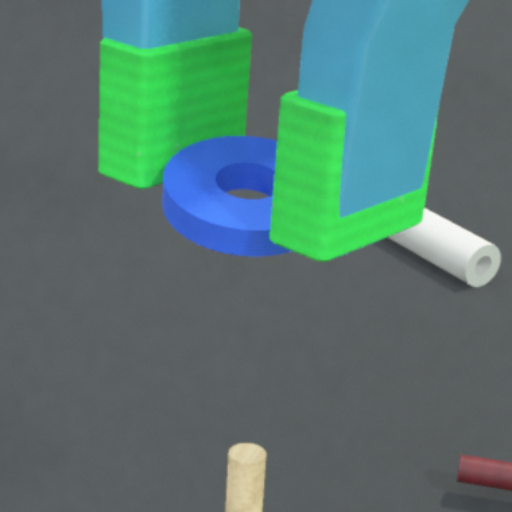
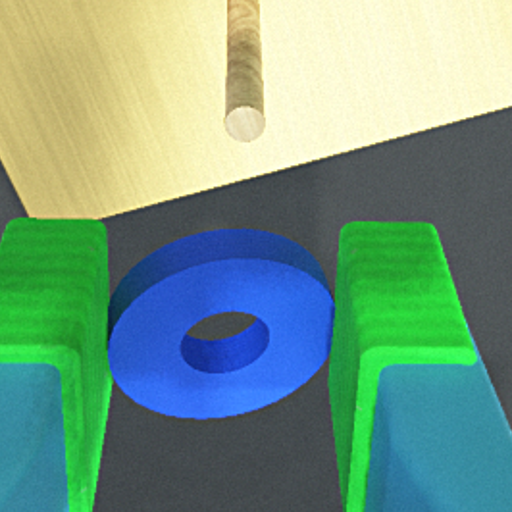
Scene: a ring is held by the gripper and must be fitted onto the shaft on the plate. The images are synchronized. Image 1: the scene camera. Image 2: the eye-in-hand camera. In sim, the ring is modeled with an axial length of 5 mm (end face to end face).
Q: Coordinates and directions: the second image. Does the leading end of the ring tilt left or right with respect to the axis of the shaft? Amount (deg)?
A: left, 9°

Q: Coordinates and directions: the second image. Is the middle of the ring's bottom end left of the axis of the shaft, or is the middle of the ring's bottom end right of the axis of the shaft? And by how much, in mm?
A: left, 3.2 mm

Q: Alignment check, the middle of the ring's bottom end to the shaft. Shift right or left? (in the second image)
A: right

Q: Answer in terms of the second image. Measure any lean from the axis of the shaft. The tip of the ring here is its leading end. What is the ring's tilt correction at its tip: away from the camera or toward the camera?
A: The tip needs 8° away from the camera.

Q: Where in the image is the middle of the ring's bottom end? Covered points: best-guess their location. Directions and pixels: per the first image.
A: [246, 207]

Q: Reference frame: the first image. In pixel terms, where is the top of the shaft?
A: [247, 453]

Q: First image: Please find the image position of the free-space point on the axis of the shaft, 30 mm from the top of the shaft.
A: [258, 289]

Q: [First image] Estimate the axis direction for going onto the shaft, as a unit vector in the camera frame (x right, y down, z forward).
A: [-0.04, 0.88, 0.48]

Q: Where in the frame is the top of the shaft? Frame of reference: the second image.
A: [245, 124]

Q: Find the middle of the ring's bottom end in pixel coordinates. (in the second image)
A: [218, 310]

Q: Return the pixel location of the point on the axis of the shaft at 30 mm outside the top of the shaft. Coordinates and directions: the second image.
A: [246, 243]

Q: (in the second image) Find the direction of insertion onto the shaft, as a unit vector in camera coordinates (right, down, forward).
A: [-0.04, -0.43, 0.90]

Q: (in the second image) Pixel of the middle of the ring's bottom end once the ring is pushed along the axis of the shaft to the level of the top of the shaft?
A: [223, 125]

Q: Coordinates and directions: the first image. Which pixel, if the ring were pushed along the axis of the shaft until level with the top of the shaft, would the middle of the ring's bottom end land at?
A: [232, 445]
